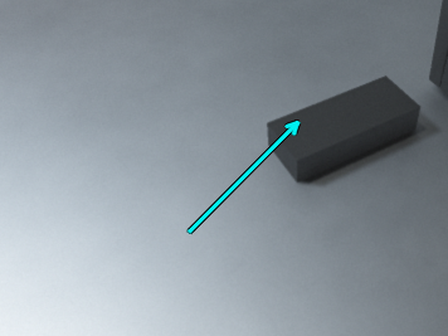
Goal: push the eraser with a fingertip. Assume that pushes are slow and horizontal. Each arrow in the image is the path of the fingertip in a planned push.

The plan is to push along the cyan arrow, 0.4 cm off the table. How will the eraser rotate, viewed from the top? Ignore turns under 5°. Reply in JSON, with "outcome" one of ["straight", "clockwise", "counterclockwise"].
{"outcome": "clockwise"}
